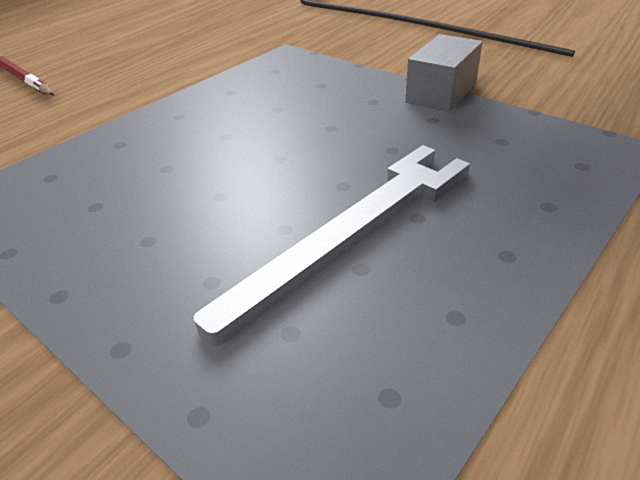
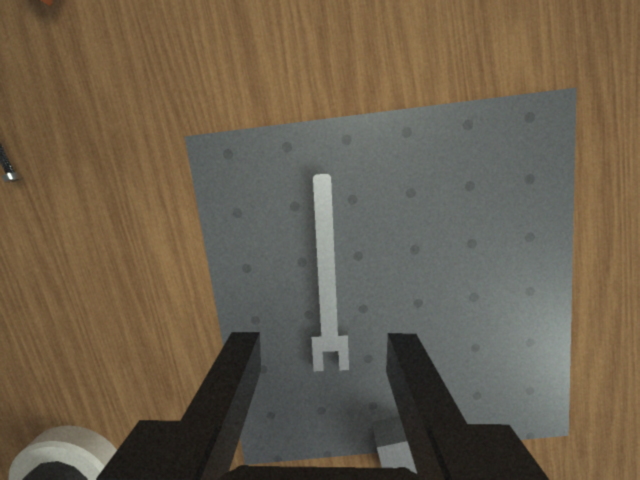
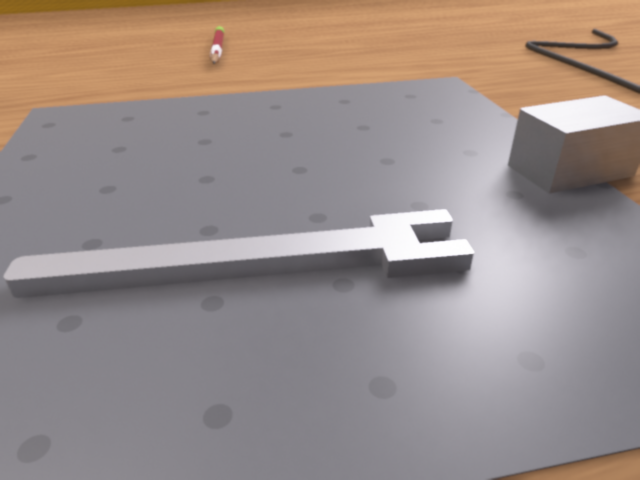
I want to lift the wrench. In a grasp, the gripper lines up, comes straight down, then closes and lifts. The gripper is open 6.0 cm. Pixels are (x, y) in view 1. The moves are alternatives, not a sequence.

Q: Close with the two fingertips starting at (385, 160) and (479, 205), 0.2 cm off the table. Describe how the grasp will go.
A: It's held firmly, and lifts cleanly.

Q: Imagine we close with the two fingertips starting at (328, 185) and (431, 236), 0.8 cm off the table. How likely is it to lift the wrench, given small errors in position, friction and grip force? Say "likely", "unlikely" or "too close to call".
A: unlikely

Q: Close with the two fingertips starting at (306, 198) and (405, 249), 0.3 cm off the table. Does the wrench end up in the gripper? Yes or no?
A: Yes

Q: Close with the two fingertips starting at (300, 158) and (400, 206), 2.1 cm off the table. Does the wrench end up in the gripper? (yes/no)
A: no

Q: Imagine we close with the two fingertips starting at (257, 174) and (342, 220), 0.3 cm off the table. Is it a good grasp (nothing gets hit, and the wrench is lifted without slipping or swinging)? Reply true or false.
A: false

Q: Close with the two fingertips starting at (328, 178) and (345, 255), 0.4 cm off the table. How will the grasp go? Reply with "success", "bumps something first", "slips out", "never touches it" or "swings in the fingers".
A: bumps something first

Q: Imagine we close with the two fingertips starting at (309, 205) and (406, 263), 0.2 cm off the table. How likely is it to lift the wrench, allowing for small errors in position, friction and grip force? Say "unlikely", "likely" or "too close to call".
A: likely
